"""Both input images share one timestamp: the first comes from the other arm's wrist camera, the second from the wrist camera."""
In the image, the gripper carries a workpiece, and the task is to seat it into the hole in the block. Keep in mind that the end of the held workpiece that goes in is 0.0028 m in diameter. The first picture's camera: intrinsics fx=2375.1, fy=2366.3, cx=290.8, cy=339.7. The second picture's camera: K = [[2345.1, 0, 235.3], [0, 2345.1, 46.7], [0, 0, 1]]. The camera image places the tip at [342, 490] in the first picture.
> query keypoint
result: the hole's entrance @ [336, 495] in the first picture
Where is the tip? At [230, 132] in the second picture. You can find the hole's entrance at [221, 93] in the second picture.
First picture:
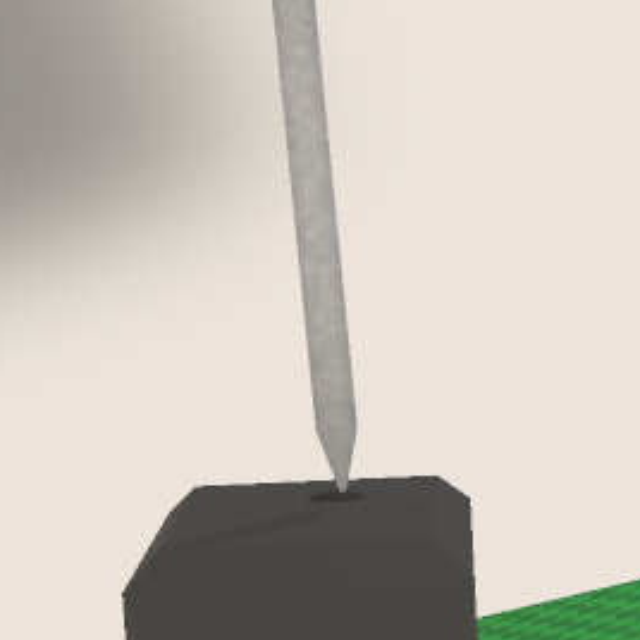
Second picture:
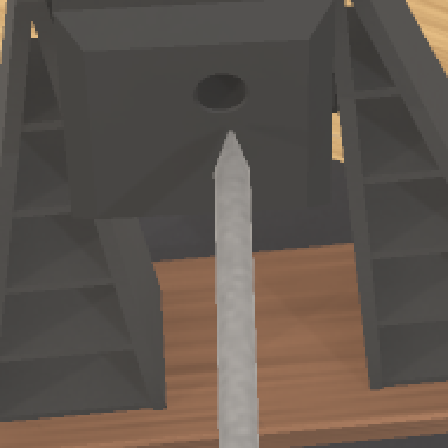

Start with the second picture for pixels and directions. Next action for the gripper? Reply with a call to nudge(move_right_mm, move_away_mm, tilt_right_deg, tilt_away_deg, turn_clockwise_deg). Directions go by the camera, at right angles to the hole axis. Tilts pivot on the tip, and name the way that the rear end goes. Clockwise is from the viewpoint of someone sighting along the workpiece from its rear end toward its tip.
nudge(-0.5, -3.4, 2, 0, 0)
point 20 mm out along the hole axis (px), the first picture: [319, 201]
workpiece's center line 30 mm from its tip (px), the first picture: [297, 36]
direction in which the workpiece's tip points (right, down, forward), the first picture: [0.10, 0.99, 0.13]
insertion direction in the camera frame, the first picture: [0.06, 0.99, 0.14]
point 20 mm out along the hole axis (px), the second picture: [237, 297]
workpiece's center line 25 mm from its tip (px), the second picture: [237, 394]
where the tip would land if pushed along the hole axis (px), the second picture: [230, 123]
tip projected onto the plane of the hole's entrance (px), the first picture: [343, 505]
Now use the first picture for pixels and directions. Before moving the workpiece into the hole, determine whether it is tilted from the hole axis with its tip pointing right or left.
right
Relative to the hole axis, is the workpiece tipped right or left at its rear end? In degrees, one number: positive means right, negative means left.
-2.3
